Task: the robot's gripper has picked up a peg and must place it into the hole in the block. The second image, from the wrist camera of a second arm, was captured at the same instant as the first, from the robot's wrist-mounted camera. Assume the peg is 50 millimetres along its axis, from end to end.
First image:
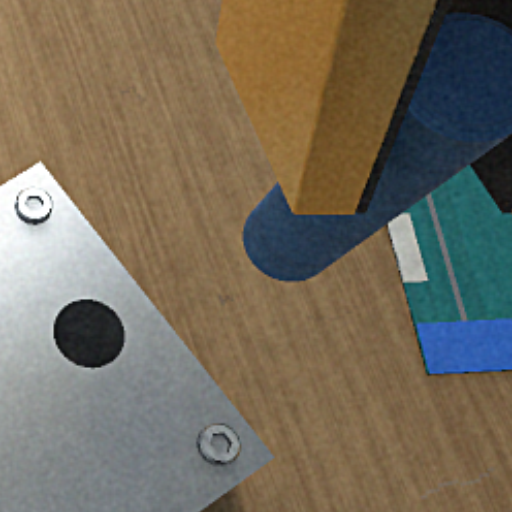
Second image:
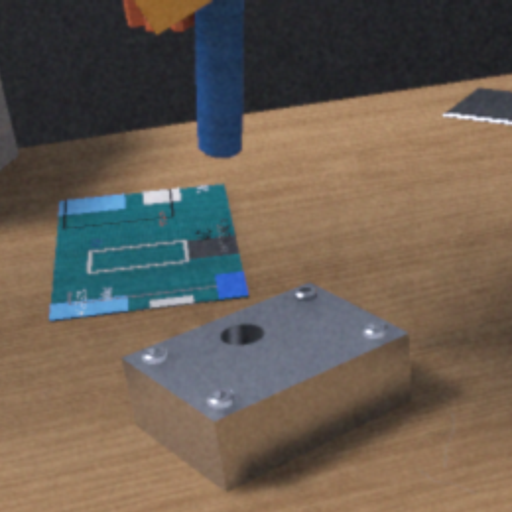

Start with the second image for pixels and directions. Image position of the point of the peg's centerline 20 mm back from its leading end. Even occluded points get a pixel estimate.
(219, 60)

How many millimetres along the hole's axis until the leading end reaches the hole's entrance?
37.4 mm

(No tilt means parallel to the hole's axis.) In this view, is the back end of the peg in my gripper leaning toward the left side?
No

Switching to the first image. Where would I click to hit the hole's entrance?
(89, 333)

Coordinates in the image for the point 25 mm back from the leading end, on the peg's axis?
(356, 176)

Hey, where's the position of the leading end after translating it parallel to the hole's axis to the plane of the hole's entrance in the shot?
(198, 335)

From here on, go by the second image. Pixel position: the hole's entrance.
(242, 334)

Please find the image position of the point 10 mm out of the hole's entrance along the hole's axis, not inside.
(236, 295)

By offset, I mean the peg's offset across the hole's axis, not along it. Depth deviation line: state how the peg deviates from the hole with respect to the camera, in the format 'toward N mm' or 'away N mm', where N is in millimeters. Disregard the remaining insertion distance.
away 15.6 mm

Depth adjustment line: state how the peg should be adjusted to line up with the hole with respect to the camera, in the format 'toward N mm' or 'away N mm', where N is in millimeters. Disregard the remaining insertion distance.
toward 15.6 mm

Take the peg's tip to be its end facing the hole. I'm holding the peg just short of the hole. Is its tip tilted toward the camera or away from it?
Away from the camera.

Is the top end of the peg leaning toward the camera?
Yes

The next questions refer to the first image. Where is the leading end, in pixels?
(285, 241)

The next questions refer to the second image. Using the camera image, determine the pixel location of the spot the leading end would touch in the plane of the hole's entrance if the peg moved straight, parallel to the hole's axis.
(241, 304)

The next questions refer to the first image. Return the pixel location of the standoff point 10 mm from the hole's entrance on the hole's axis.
(101, 312)

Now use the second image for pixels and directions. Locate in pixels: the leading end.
(220, 151)

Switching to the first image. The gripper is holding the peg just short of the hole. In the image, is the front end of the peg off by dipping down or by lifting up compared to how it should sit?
up

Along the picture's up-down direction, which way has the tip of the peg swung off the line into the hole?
Upward
